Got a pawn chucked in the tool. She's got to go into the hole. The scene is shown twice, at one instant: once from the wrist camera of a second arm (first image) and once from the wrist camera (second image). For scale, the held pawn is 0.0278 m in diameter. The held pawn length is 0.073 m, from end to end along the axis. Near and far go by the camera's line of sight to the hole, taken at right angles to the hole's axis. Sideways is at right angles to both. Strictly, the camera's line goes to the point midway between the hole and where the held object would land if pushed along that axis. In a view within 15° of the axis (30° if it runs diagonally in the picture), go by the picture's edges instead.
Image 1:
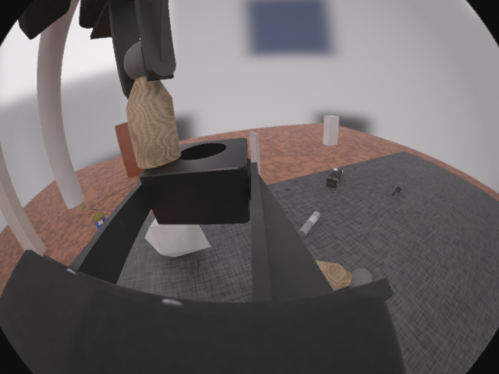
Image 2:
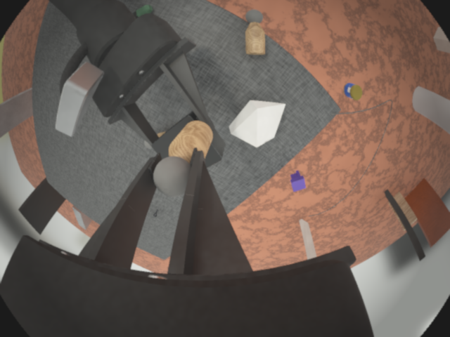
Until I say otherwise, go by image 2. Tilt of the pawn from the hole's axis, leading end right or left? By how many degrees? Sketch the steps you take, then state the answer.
Leading end at (197, 134)
50 mm back along its center line: (179, 166)
If it were straight, that would be at (178, 163)
The difference has a component of 2.1 px right
At about 1.51 px/mm, that's 2.1 / 1.51 = 1.4 mm
Its back end leans asin(1.4 / 50) = 2° that way, so its leading end points left
So: 2° left
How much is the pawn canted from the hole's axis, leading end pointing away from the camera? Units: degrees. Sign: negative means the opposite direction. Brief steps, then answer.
If it were straight, the pawn would be seen about 27° from end-on
It's seen about 29° from end-on
Its back end leans 29 - 27 = 2° farther from the camera, so its leading end points closer to the camera
So: -2
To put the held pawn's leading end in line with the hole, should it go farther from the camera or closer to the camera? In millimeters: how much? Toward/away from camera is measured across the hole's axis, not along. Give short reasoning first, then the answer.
Image 2: leading end at (197, 134), hole at (186, 155)
Image 1: leading end at (159, 160), hole at (201, 150)
Let g be the gap along the axis, d the offset away from image 2's camera, and s the offset to the right in image 2
s ≈ -1.8 mm
In image 2 it looks -21.4 mm out along the axis: 0.58 g + 0.82 d + 0.01 s = -21.4
In image 1 it looks -0.2 mm out along the axis: 0.96 g + 0.01 d + 0.28 s = -0.2
Solving: g = 0.6 mm, d = -26.5 mm
So: 26.5 mm farther
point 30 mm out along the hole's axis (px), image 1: (193, 102)
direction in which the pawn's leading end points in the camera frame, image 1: [0.05, 0.88, 0.47]
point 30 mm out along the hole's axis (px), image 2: (175, 172)
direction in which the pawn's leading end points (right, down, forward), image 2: [0.11, -0.59, 0.80]
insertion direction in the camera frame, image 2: [0.11, -0.56, 0.82]
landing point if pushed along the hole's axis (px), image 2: (198, 134)
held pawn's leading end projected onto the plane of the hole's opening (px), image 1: (159, 161)
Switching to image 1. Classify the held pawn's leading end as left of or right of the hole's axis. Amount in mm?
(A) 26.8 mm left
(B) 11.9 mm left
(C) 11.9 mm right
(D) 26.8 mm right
A
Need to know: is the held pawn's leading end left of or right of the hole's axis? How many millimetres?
26.8 mm left
